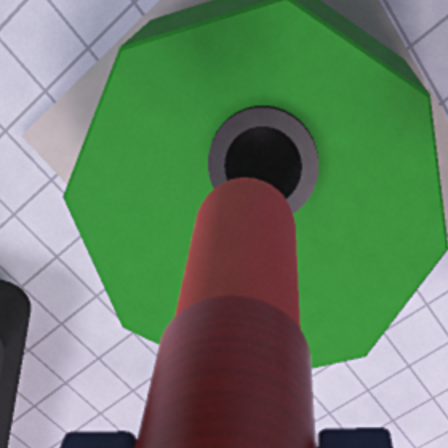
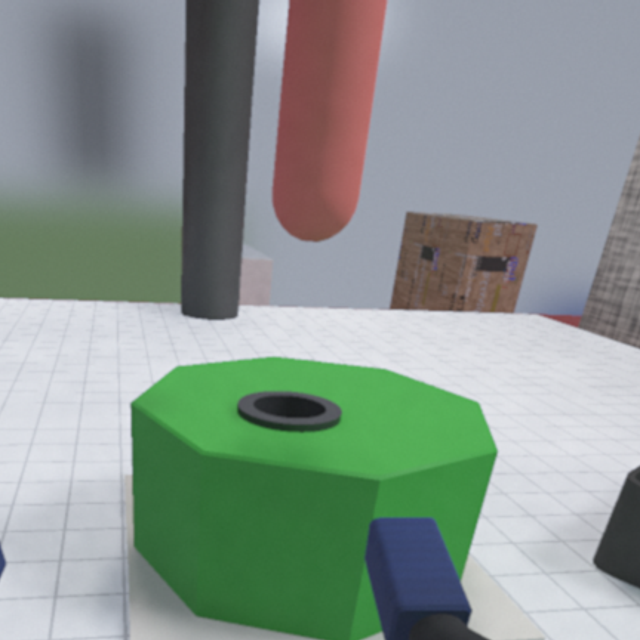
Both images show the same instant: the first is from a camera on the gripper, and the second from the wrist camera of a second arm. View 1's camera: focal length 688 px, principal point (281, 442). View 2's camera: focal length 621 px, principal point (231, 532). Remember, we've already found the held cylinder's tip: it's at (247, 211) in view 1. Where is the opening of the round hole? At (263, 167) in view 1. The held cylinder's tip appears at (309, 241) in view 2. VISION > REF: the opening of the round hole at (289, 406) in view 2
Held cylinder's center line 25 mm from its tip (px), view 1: (243, 261)
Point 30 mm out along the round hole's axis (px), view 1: (259, 203)
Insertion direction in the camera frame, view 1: [0.01, -0.62, 0.78]
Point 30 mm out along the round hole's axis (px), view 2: (300, 303)
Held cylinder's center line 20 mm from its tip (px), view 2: (320, 153)
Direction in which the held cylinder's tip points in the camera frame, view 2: [-0.07, 0.89, 0.45]
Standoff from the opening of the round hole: 46.3 mm
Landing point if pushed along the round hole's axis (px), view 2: (291, 411)
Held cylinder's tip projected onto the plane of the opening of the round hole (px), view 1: (254, 153)

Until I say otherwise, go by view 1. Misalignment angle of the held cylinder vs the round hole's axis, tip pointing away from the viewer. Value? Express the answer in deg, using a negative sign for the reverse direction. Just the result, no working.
-3

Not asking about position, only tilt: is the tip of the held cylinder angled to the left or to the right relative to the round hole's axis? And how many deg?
1° left

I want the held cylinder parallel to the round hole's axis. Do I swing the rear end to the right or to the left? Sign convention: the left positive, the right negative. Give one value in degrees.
+1

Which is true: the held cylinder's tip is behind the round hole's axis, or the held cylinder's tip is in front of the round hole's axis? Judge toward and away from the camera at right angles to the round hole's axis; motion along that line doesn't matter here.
In front

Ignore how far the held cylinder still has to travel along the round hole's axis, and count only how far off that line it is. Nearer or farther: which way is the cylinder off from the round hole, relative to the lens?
Nearer

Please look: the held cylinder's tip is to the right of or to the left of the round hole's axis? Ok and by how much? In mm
2.8 mm left

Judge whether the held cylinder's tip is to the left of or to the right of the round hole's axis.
Left

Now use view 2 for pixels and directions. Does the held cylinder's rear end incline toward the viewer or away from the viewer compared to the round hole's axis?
Away

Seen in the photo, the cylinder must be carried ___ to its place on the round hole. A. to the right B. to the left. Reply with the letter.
B

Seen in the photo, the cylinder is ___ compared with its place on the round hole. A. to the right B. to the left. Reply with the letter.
A
